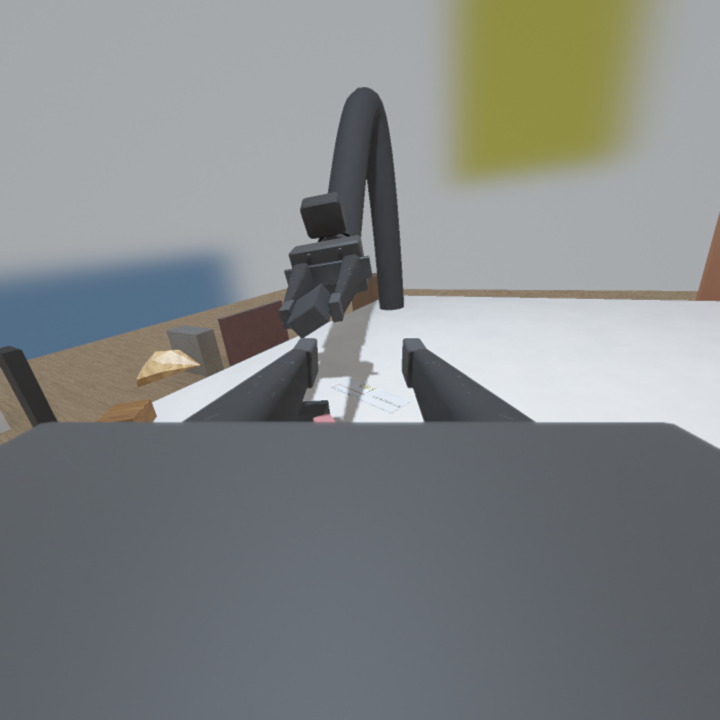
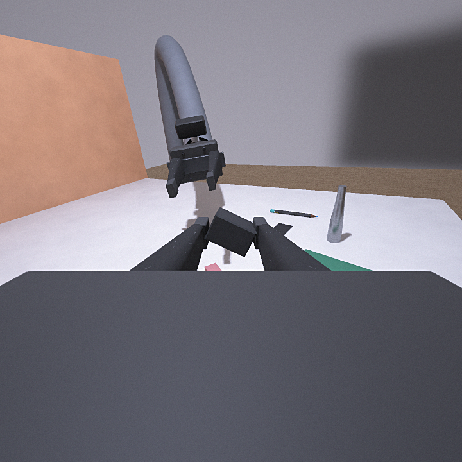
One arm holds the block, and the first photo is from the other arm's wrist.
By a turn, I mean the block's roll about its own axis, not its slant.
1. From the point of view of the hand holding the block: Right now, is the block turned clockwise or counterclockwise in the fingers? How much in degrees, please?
clockwise, 25°

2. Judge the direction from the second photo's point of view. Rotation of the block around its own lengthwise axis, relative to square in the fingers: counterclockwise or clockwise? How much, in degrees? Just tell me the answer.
clockwise, 25°

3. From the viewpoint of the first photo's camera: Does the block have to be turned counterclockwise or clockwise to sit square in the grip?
clockwise

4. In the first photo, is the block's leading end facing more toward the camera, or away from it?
toward
